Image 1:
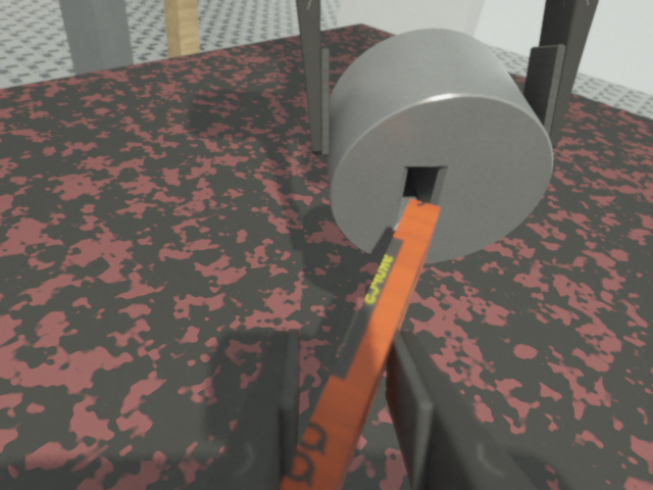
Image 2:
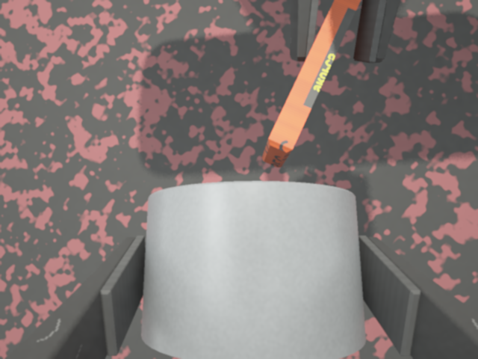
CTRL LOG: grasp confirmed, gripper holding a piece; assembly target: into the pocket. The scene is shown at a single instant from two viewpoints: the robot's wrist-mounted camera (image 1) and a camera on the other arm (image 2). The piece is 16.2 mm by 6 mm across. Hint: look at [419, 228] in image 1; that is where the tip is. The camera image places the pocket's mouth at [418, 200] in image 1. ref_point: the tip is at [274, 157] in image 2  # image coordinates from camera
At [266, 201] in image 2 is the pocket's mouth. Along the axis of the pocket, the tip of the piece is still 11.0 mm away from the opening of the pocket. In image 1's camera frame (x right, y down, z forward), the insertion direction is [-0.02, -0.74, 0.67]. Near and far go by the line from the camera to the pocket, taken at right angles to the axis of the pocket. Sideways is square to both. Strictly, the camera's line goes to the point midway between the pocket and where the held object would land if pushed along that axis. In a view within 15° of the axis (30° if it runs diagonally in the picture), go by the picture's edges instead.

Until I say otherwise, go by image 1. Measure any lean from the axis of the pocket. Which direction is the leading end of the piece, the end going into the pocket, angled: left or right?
right
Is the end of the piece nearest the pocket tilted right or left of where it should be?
right
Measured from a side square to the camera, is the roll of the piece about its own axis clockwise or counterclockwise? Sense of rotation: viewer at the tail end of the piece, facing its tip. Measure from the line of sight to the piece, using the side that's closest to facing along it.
counterclockwise
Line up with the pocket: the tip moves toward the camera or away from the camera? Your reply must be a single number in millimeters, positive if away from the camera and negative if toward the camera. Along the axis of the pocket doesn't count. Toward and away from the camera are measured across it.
2.7
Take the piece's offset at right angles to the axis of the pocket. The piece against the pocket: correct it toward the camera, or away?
away
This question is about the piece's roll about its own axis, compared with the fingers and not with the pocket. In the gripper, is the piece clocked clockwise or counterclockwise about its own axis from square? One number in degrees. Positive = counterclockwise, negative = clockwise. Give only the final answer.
0
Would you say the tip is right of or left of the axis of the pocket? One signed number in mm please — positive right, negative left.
-1.2
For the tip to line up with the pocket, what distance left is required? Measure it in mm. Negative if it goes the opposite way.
-1.2
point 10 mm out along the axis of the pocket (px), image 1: [426, 232]
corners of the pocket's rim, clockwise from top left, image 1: [409, 171], [440, 171], [425, 226], [397, 227]
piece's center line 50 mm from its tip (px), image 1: [325, 460]
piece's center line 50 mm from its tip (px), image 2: [345, 3]
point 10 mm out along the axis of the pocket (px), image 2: [265, 163]
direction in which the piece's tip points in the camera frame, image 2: [-0.43, 0.88, -0.18]
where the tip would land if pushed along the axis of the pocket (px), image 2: [275, 200]
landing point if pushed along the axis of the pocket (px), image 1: [410, 194]
